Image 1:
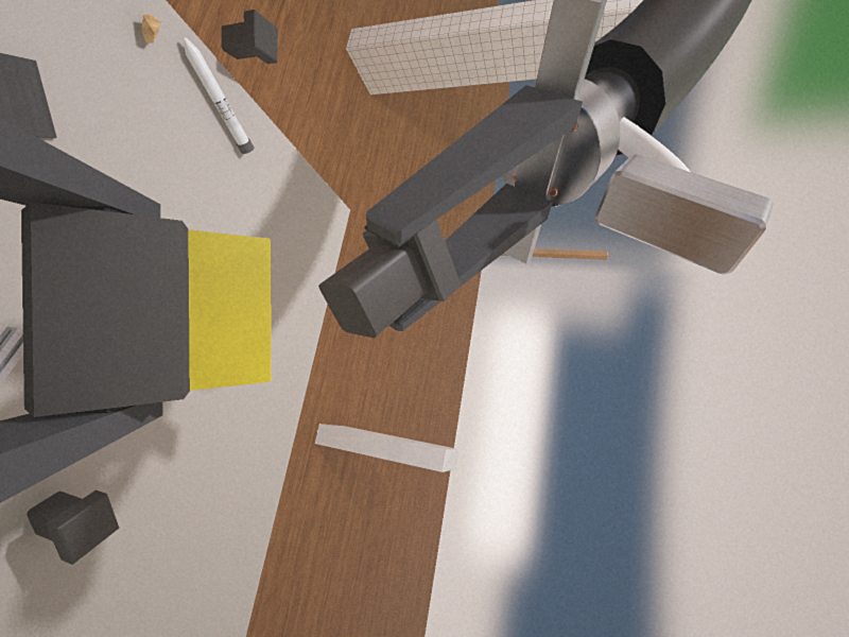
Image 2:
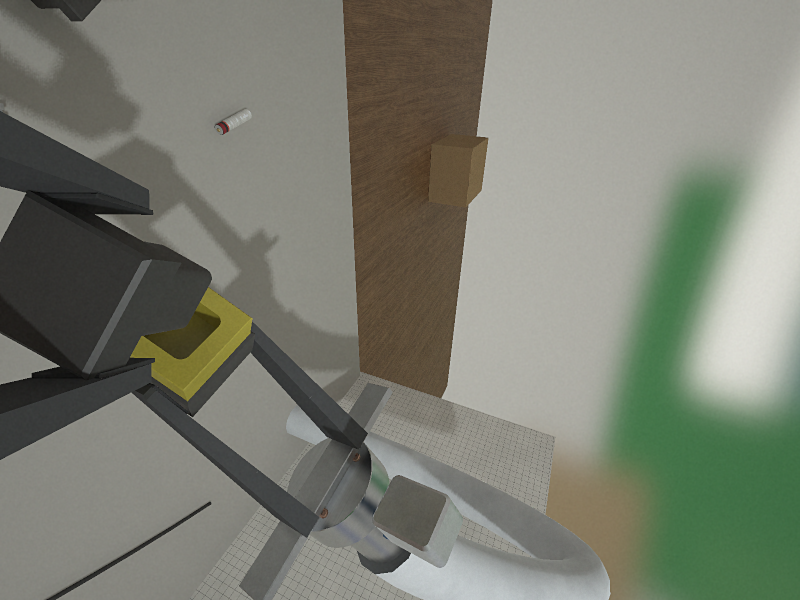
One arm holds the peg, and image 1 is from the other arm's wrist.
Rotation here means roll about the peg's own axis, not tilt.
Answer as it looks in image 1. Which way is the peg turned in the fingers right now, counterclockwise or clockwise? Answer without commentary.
Counterclockwise

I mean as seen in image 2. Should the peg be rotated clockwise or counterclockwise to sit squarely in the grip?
Counterclockwise

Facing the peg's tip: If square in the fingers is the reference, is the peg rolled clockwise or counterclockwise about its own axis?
Counterclockwise

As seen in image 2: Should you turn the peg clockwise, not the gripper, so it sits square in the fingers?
No

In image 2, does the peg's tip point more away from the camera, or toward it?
Away
